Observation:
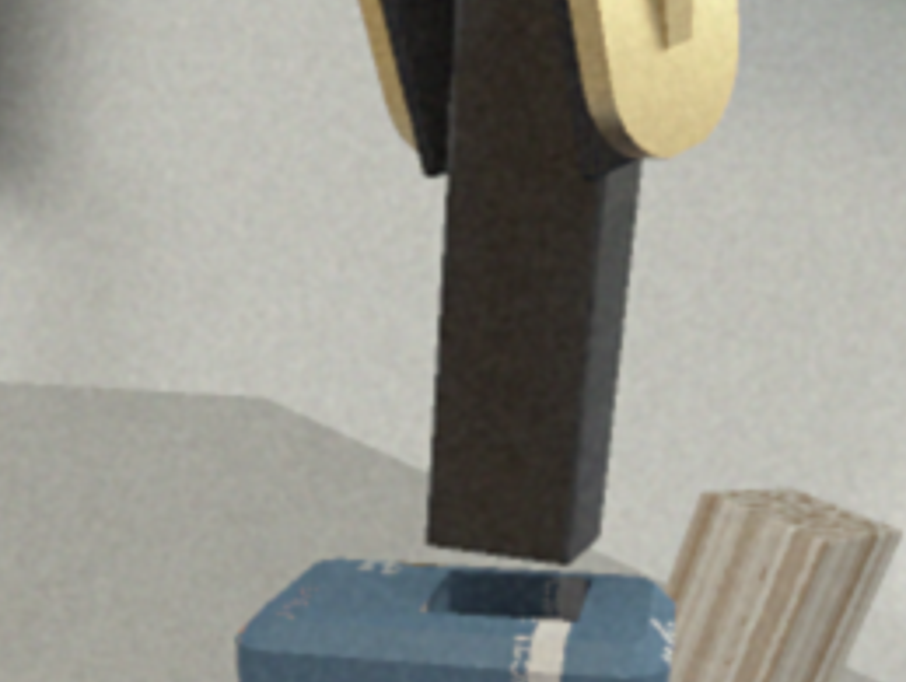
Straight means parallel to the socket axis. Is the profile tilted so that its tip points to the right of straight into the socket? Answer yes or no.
no
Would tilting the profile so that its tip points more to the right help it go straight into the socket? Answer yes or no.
yes
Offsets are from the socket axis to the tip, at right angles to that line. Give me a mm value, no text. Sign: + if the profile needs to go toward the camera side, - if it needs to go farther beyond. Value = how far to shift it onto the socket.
2
